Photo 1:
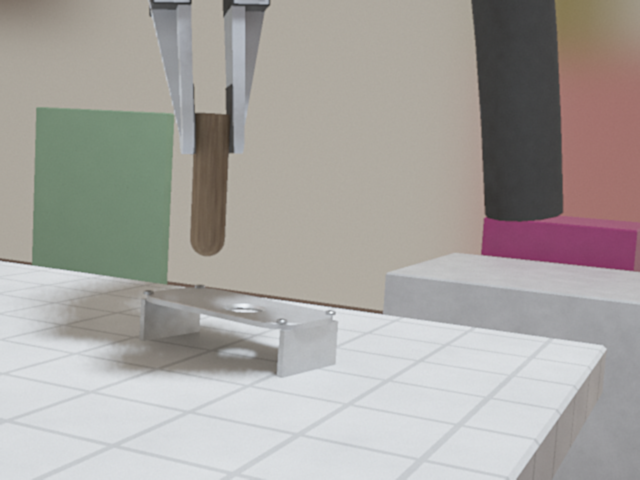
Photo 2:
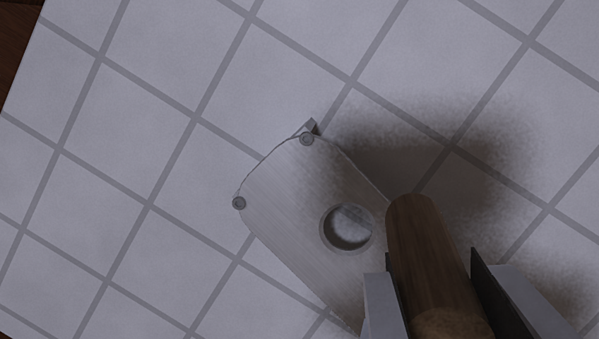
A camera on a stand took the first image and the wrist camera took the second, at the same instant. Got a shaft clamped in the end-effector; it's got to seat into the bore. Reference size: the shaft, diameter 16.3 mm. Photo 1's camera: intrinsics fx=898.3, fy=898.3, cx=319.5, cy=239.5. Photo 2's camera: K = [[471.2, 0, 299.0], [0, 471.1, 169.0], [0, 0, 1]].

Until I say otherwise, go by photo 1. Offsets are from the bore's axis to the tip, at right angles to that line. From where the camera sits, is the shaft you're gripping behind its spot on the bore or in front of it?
In front
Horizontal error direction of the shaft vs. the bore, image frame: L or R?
L
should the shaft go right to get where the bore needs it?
yes
